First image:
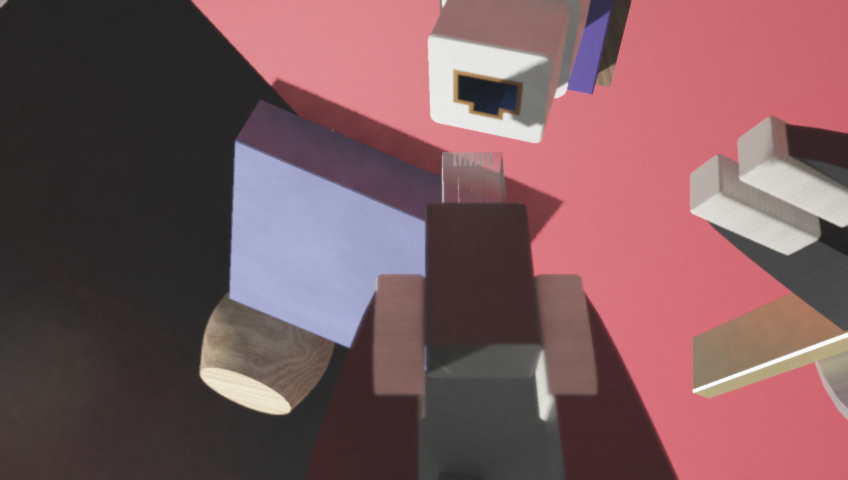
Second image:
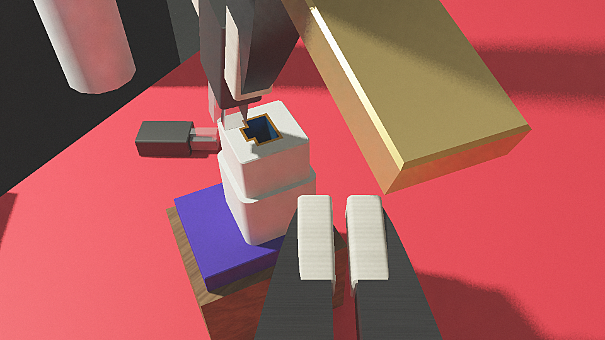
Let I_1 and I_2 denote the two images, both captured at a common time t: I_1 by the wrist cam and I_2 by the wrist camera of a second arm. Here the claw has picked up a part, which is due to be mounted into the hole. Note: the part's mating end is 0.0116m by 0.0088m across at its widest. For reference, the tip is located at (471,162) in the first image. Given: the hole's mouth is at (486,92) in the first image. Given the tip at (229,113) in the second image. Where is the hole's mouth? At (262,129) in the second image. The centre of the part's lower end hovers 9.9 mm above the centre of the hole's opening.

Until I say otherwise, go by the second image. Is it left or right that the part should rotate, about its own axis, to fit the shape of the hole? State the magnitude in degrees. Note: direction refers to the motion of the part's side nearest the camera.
right, 1 degree
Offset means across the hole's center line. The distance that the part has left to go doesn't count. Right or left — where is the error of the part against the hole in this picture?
Left
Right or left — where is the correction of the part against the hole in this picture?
Right
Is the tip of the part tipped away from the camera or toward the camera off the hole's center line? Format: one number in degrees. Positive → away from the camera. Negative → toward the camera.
16
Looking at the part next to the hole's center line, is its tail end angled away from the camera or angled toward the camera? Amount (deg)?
toward, 16 degrees
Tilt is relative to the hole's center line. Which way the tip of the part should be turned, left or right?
It should be turned to the right.
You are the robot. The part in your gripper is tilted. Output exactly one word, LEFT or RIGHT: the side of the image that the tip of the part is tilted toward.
LEFT
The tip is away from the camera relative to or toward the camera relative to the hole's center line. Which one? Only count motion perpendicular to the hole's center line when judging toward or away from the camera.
toward
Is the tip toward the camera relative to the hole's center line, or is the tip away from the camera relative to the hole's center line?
toward
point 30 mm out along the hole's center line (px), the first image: (442,210)
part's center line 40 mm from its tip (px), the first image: (480,340)
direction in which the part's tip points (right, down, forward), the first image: [0.00, -0.80, 0.61]
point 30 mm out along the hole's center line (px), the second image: (253,45)
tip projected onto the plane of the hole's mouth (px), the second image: (233,137)
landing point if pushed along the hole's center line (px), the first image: (484,127)
